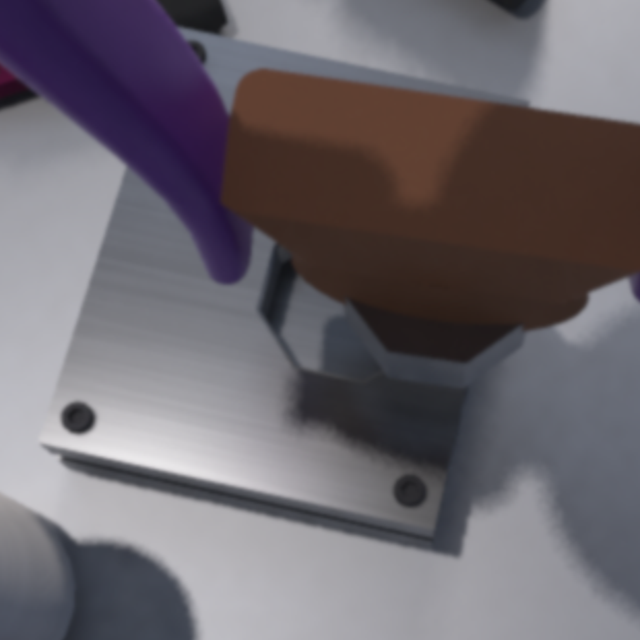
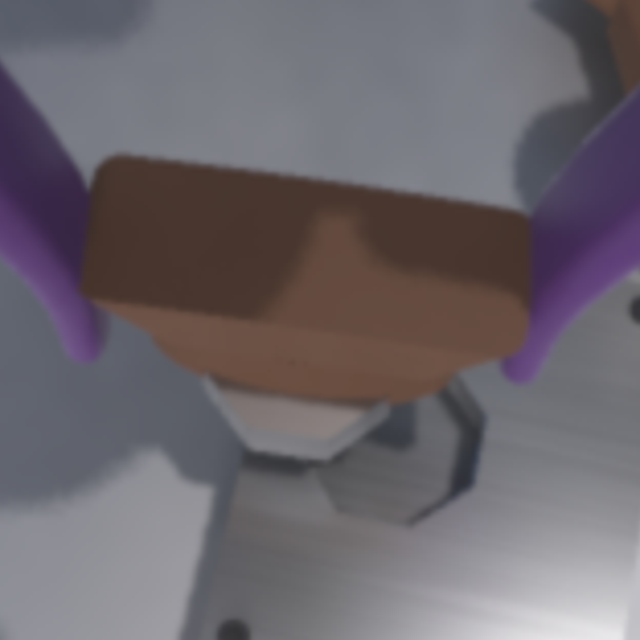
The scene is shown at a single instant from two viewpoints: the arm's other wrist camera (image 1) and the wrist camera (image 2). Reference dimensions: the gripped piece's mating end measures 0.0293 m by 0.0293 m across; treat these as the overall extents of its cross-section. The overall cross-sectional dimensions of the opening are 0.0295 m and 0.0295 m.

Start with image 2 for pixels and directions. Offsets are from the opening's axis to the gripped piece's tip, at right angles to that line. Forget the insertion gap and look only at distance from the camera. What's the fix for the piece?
Move it toward the camera.
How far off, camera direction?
4 mm too far from the camera.
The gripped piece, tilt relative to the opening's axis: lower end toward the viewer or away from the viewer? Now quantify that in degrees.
0.0°
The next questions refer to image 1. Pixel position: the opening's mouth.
(349, 295)
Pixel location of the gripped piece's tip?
(438, 302)
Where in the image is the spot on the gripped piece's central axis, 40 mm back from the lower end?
(445, 193)
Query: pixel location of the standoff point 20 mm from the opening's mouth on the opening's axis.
(343, 249)
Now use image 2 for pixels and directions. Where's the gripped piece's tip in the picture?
(301, 370)
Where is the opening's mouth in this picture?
(392, 432)
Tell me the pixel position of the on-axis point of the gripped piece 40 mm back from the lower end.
(304, 273)
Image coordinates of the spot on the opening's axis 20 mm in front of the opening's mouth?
(402, 397)
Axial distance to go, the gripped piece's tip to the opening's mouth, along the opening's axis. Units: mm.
13 mm
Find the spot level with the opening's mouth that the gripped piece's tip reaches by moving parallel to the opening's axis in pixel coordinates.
(300, 395)
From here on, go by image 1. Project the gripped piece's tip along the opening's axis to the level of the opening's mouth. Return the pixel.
(437, 330)
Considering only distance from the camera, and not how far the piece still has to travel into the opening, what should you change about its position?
Move it farther from the camera
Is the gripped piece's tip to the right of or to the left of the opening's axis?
Right
